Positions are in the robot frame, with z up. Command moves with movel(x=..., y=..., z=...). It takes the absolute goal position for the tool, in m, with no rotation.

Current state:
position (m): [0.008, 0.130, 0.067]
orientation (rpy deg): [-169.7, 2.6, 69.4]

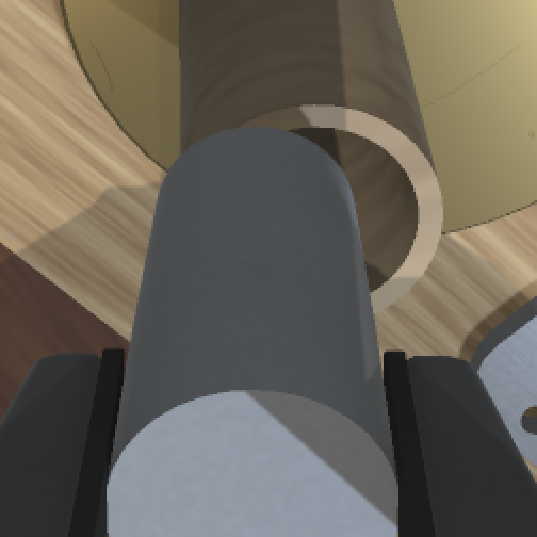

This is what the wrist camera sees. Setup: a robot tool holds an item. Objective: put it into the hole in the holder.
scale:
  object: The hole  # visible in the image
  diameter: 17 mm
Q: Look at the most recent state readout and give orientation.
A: [-169.7, 2.6, 69.4]
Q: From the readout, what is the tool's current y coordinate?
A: 0.130 m
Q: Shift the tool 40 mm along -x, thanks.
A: movel(x=-0.032, y=0.130, z=0.067)
